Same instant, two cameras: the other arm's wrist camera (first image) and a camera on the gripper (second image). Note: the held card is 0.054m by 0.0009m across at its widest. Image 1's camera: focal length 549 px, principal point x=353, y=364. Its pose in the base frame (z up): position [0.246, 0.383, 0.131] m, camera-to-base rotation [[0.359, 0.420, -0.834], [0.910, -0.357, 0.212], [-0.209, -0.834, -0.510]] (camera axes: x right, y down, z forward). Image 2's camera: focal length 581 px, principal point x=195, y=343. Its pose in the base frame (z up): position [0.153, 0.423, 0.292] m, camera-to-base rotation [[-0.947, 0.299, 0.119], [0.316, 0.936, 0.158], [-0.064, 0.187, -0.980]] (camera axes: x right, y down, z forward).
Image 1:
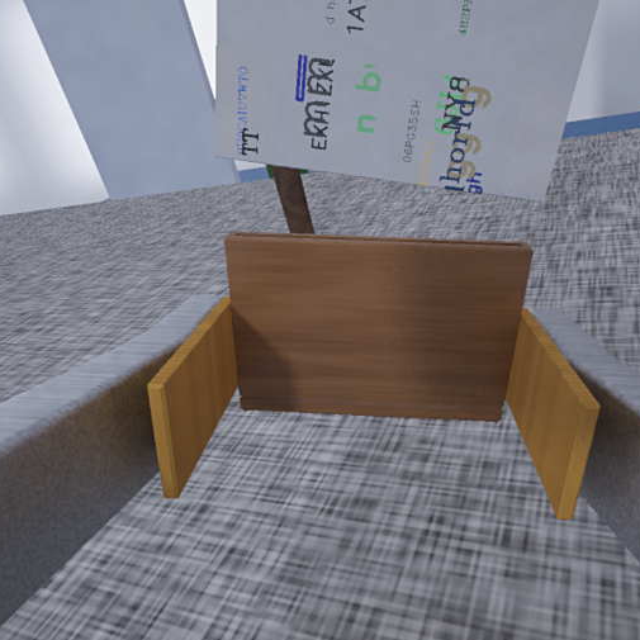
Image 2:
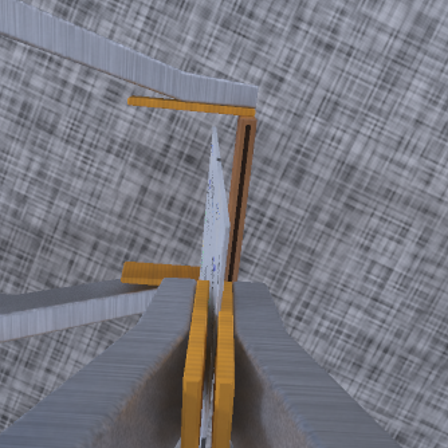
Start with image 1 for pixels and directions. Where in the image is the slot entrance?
x=377, y=239
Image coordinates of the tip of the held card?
x=380, y=179
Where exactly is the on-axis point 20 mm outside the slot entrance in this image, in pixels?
x=382, y=126
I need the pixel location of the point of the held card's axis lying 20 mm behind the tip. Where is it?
x=400, y=38
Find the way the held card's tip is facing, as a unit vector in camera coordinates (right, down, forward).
[-0.13, 0.88, 0.45]
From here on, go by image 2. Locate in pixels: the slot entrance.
x=238, y=213
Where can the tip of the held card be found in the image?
x=206, y=218
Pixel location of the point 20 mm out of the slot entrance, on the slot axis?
x=239, y=227
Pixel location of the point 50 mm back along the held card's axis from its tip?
x=208, y=286
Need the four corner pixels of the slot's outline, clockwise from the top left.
x=245, y=127, x=250, y=127, x=231, y=290, x=226, y=289
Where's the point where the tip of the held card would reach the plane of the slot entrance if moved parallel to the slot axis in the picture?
x=207, y=210
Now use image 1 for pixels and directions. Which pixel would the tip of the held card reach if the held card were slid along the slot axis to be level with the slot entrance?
x=376, y=257
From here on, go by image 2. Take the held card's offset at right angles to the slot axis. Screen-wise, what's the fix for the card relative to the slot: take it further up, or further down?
Take it further down on the screen.
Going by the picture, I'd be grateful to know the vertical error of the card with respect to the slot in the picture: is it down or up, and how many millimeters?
Up, 0.9 mm
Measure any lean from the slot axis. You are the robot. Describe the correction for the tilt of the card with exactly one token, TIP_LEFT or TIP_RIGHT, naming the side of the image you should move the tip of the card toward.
TIP_RIGHT
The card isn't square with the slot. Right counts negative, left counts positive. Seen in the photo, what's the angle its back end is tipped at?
-2°
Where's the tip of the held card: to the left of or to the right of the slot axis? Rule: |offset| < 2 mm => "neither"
left
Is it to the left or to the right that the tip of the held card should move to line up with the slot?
right
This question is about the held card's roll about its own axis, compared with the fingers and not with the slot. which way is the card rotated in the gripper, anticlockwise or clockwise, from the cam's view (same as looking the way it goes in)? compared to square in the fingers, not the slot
clockwise
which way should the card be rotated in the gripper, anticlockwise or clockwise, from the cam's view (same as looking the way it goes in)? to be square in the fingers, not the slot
anticlockwise
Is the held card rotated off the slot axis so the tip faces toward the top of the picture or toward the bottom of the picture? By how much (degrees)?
up, 6 degrees
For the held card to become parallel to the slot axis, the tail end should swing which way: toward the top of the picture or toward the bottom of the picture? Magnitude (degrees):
up, 6 degrees
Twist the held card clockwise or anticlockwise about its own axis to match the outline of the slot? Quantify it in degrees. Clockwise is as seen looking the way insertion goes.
0 degrees
